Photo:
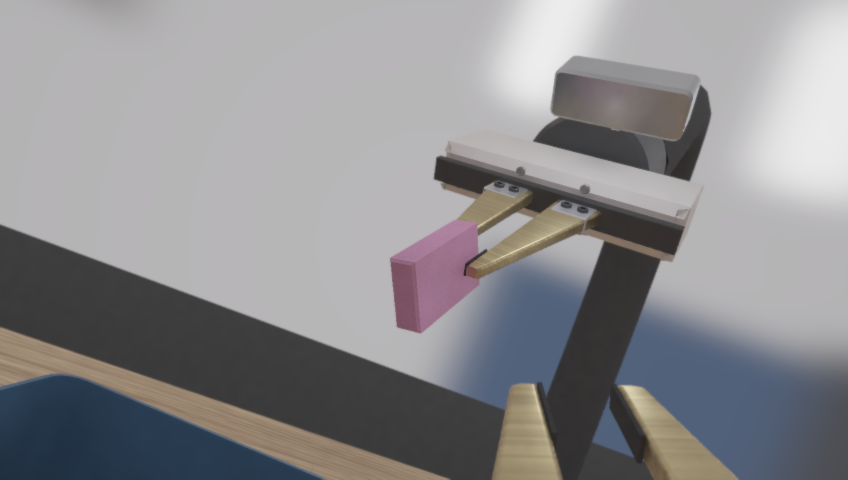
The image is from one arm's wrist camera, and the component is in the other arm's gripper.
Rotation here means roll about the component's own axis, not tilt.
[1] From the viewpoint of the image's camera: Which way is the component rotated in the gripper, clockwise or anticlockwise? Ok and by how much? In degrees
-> Anticlockwise, 11.8°

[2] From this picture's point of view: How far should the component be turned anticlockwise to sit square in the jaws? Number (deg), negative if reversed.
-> -11.8

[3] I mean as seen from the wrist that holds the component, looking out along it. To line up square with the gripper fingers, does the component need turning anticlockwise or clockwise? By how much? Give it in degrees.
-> Anticlockwise, 11.8°

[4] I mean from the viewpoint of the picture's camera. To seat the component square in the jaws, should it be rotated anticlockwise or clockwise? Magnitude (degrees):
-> Clockwise, 11.8°

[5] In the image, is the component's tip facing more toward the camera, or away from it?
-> Toward
